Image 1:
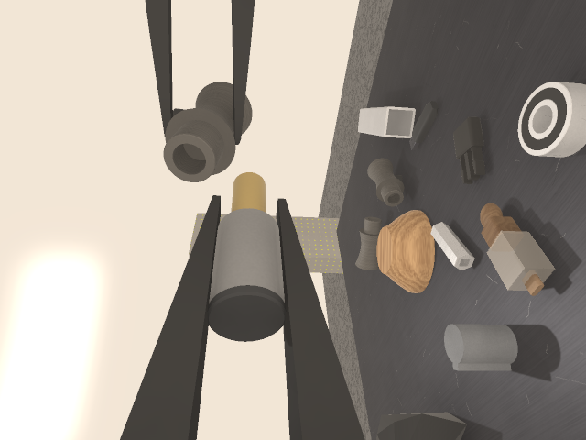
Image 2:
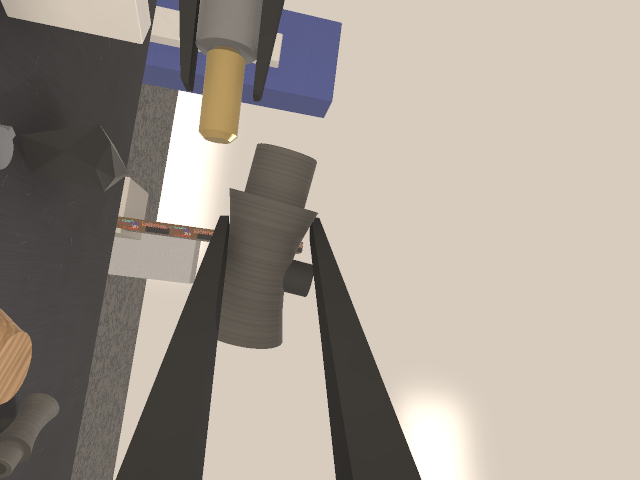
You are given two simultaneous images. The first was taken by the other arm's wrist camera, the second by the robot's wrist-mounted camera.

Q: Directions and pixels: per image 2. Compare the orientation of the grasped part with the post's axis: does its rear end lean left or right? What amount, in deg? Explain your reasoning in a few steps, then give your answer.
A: Leading end at (287, 153)
50 mm back along its center line: (247, 301)
If it were straight, that would be at (270, 307)
The difference has a component of 23.4 px left
At about 3.11 px/mm, that's 23.4 / 3.11 = 7.5 mm
Its rear end leans asin(7.5 / 50) = 9° that way, so its leading end points right
Answer: 9° left
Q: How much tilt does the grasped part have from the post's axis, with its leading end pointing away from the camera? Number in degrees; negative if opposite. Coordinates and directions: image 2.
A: -5
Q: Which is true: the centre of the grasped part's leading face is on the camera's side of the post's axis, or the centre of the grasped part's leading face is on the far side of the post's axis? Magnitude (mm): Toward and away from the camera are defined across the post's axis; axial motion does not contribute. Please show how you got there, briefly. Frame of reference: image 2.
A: Image 2: leading end at (287, 153), post at (217, 140)
Image 1: leading end at (189, 159), post at (249, 183)
Let g be the gap along the axis, d the offset away from image 2's camera, and s the offset to the right in image 2
s ≈ 22.8 mm
In image 2 it looks 0.3 mm out along the axis: 0.98 g + 0.21 d - 0.02 s = 0.3
In image 1 it looks 8.3 mm out along the axis: 0.54 g - 0.84 d - 0.02 s = 8.3
Solving: g = 2.6 mm, d = -8.7 mm
Answer: 8.7 mm to the camera's side
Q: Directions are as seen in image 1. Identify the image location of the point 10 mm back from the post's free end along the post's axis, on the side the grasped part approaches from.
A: (249, 170)
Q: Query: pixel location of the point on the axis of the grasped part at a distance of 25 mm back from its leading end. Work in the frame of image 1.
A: (206, 135)
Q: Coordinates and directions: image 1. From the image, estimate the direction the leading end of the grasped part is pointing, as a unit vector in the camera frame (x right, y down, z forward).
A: [-0.07, 0.55, -0.84]
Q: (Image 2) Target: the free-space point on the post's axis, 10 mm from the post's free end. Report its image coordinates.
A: (214, 170)
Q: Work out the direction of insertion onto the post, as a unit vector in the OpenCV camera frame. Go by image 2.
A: [0.11, -0.99, 0.01]
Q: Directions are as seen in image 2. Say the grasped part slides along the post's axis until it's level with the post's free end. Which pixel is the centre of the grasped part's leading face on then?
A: (288, 145)
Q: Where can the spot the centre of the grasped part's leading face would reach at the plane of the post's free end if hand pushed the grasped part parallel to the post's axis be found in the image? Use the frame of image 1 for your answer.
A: (188, 162)
